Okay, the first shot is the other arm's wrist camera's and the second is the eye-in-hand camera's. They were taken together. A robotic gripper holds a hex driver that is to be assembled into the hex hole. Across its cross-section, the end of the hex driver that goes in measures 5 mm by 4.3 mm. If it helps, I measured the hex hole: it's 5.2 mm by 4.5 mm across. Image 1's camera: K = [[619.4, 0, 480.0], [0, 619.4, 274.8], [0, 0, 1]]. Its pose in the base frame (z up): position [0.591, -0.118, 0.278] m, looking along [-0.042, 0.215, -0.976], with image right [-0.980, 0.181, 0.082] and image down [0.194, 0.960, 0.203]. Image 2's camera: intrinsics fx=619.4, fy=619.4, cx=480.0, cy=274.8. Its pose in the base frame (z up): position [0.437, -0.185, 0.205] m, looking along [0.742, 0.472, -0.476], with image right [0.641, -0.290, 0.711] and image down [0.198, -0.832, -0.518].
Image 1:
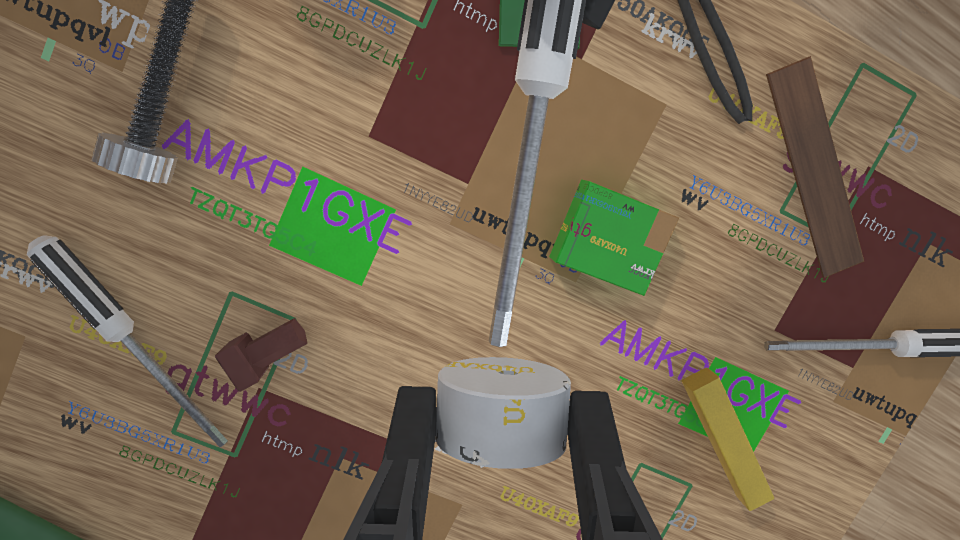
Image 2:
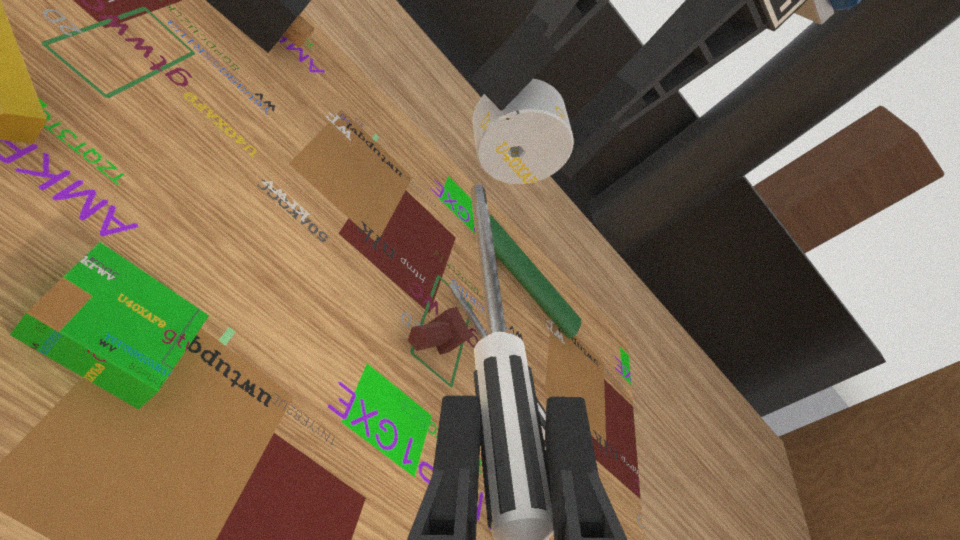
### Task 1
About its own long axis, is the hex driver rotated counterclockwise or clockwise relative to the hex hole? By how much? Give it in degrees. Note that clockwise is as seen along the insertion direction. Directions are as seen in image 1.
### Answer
11.0 degrees clockwise

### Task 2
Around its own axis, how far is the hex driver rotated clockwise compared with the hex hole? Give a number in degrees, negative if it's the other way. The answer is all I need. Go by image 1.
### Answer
11.0

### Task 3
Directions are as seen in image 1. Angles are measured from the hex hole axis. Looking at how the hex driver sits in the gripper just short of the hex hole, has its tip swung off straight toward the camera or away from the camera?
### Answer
Its tip has swung 4.5° away from the camera.

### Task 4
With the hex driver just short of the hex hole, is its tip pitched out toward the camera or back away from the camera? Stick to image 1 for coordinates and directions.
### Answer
Back away from the camera

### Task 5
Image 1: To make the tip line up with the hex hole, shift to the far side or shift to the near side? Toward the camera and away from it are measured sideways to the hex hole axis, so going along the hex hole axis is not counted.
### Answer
Near side

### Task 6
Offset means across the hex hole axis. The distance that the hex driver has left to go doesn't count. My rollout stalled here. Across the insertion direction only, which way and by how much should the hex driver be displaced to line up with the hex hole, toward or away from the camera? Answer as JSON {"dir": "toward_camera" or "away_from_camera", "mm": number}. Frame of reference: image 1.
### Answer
{"dir": "toward_camera", "mm": 17.7}

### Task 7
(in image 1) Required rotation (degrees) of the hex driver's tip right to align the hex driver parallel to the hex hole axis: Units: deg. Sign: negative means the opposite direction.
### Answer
6.4

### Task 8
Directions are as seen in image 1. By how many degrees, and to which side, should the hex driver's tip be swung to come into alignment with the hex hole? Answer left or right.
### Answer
6.4 degrees, right

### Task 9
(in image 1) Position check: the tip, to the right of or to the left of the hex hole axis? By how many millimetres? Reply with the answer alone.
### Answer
3.2 mm left
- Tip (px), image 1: (497, 344)
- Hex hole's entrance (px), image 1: (508, 371)
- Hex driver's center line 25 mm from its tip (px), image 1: (512, 253)
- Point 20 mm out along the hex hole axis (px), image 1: (513, 288)
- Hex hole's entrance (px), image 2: (515, 153)
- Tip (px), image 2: (477, 189)
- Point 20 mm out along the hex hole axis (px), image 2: (523, 198)
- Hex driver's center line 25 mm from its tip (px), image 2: (484, 239)
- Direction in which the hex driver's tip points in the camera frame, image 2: [-0.09, -0.71, 0.70]
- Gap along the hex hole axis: 1.9 mm
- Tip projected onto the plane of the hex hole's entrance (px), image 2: (477, 185)
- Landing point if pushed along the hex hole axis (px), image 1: (496, 351)

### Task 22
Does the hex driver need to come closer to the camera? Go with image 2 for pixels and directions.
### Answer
Yes.

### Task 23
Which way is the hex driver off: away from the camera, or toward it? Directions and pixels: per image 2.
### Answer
away
